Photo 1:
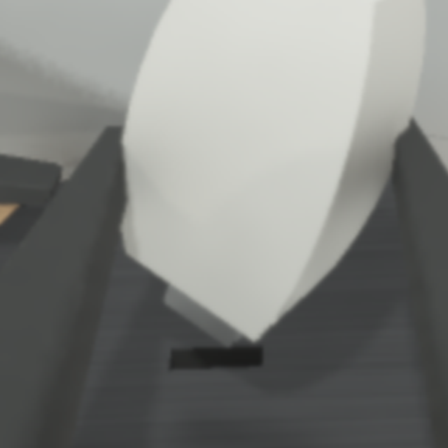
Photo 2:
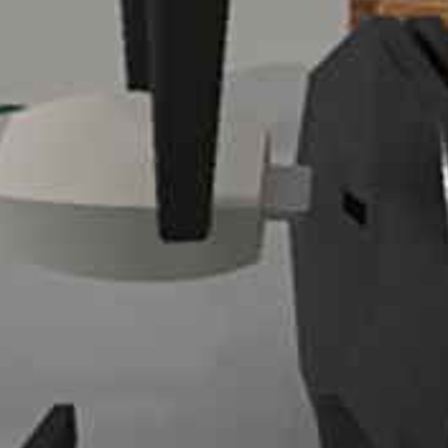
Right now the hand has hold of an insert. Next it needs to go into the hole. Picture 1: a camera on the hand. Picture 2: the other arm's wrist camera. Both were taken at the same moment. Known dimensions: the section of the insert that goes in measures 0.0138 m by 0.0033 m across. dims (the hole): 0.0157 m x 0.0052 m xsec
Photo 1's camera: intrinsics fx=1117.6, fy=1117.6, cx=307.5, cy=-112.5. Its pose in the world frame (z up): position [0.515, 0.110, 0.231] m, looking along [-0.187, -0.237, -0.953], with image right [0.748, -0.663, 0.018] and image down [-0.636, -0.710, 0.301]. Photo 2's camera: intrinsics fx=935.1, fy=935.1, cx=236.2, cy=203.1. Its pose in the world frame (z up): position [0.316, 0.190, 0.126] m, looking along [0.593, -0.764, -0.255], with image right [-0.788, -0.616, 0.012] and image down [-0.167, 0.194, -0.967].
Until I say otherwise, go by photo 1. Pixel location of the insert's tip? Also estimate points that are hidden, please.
(201, 320)
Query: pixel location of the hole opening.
(216, 357)
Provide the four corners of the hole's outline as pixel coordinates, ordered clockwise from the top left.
(171, 348), (263, 345), (262, 367), (168, 370)
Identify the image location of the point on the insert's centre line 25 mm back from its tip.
(244, 193)
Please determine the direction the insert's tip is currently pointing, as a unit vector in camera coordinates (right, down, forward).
[-0.30, 0.91, 0.29]
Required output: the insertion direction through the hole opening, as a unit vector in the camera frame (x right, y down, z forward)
[0.03, 0.95, 0.30]
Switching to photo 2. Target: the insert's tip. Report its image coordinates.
(309, 194)
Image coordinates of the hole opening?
(354, 207)
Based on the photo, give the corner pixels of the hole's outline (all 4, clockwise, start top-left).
(343, 187), (367, 205), (366, 229), (342, 210)
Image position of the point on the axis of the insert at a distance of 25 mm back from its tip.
(194, 188)
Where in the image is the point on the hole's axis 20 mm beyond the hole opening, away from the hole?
(265, 211)
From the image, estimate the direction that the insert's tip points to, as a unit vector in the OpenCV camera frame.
[0.99, 0.05, -0.11]
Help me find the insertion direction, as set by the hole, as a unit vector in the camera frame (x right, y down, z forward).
[0.98, -0.04, 0.21]
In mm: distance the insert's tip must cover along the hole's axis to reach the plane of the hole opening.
10.7 mm
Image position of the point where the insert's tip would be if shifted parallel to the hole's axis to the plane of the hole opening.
(357, 192)
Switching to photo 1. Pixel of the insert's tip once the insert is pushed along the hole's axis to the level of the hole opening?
(205, 374)
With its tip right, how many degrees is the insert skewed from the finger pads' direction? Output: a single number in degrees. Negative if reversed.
-19
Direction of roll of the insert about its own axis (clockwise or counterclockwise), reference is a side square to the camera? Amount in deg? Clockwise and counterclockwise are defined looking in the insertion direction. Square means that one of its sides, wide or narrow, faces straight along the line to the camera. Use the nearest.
23 deg clockwise
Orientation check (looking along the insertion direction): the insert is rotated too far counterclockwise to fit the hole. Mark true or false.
False
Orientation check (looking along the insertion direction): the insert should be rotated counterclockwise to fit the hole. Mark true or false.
True
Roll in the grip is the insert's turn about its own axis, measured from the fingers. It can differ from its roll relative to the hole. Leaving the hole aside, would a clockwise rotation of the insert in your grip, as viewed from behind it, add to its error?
Yes
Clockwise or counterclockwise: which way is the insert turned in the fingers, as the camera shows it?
clockwise
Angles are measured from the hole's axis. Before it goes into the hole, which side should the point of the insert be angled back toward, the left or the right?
It should be angled back toward the right.
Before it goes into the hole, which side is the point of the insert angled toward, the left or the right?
It's angled toward the left.
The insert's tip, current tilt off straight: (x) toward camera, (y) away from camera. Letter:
y
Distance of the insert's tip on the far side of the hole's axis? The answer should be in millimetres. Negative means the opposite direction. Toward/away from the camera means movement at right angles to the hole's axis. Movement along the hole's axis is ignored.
-3.7
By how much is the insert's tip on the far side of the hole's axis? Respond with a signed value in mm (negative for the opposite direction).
-3.7
